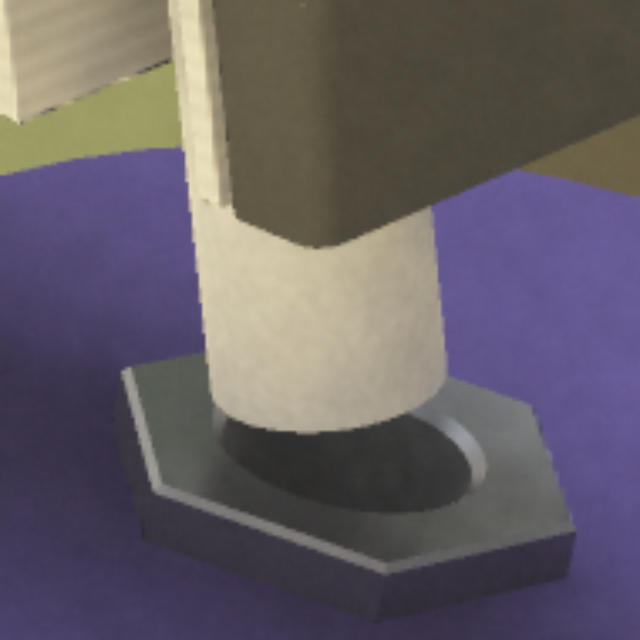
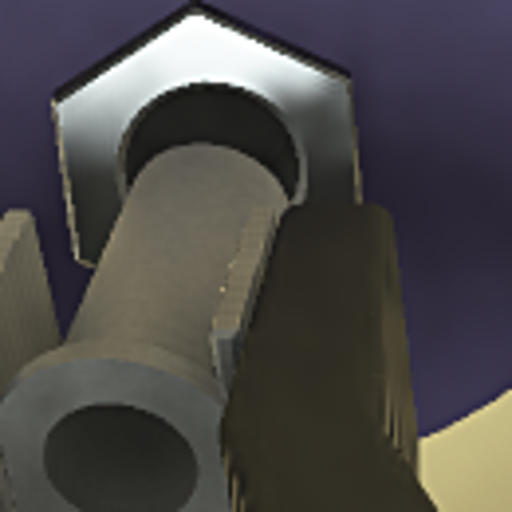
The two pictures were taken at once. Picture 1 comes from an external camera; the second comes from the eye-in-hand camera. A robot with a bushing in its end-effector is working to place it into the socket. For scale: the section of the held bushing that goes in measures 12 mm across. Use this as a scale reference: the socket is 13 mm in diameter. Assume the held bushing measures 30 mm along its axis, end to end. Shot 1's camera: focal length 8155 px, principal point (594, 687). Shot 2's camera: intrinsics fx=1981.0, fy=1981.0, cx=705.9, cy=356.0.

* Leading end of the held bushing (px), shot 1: (328, 379)
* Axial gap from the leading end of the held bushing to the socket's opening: 4 mm
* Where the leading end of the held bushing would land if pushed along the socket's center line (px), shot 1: (314, 447)

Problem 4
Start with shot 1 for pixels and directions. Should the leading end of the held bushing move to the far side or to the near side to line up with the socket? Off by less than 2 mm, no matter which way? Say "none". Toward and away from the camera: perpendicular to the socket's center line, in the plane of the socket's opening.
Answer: none

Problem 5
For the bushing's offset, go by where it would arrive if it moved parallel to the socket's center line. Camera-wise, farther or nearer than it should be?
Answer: Nearer
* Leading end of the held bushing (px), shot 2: (211, 214)
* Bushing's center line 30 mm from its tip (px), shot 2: (122, 460)
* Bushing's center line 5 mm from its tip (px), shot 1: (319, 290)
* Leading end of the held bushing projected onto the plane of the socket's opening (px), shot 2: (211, 198)
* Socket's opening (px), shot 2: (212, 172)

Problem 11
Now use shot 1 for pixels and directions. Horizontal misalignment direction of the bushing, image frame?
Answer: left

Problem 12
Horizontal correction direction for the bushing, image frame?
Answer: right
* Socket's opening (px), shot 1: (349, 443)
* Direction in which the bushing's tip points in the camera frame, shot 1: [0.08, 0.88, 0.47]

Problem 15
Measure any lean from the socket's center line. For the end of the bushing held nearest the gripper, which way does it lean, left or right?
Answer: left
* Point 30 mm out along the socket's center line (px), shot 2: (210, 319)
